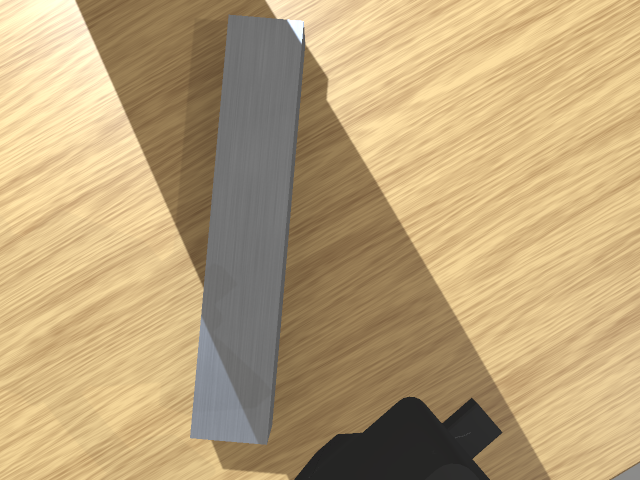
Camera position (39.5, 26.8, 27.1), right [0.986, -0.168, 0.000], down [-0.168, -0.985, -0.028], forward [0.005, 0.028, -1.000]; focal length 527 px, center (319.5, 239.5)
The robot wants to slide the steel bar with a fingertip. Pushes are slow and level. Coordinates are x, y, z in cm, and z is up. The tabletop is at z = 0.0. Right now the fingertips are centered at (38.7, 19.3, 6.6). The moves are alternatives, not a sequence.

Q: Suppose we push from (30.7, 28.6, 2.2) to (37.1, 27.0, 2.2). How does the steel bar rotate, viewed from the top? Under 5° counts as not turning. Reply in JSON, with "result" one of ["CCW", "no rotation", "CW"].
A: {"result": "CCW"}

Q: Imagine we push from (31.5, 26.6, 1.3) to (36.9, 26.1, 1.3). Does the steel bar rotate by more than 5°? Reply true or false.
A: true

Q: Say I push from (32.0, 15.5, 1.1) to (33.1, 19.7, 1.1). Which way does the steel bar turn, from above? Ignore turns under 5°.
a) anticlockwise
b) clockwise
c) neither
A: c

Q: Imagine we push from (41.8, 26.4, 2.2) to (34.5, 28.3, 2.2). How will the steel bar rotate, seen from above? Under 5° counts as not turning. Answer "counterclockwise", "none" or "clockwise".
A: clockwise

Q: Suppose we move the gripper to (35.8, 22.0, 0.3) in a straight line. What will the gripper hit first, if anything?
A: The steel bar

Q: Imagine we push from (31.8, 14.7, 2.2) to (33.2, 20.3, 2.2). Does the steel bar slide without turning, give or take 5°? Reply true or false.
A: true

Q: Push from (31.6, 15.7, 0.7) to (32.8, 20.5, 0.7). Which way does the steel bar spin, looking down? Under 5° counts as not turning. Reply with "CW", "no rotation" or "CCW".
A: no rotation

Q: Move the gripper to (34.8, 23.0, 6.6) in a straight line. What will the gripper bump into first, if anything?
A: Nothing

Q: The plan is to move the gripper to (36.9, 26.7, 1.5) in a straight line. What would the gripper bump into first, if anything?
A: The steel bar
